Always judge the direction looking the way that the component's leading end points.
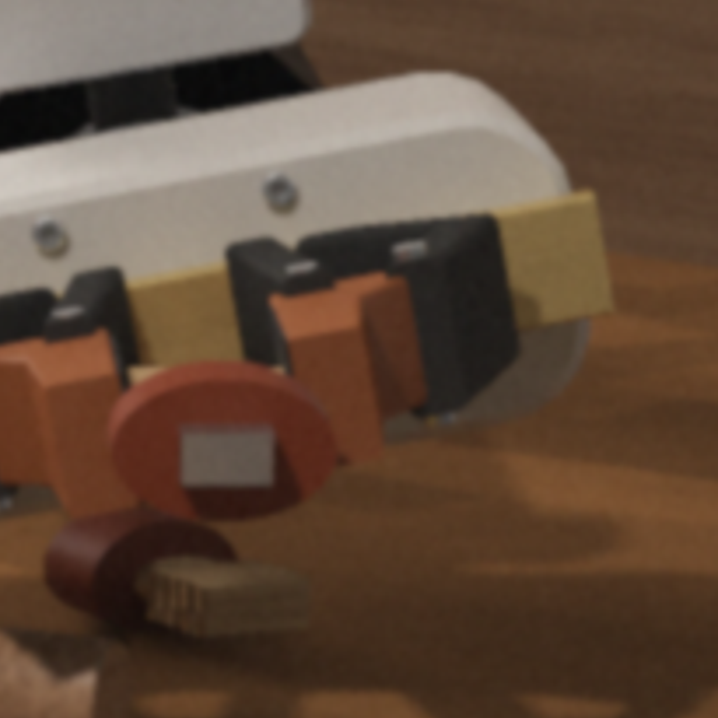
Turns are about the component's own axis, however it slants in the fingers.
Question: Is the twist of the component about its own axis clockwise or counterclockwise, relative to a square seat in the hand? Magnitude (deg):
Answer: 10.8° counterclockwise
